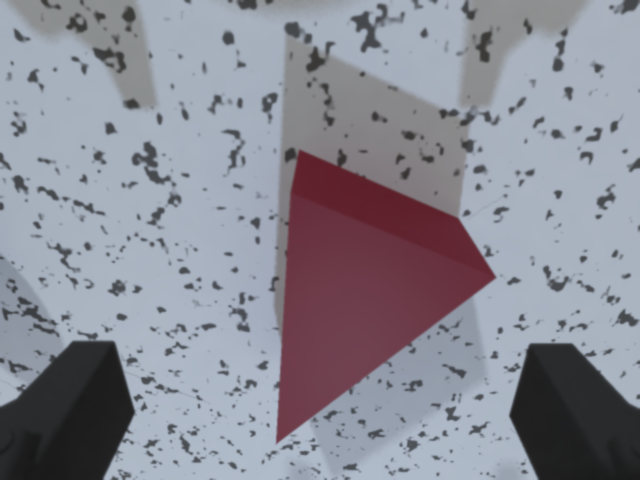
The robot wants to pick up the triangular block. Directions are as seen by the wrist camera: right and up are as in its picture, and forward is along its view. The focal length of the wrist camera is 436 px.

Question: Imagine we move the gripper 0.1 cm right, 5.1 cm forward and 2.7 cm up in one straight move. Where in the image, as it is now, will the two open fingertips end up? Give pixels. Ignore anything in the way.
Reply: (200, 242) and (446, 243)

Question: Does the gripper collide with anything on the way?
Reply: Yes

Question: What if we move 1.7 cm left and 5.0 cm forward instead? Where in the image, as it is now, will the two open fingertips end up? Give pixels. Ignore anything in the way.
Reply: (141, 328) and (388, 329)
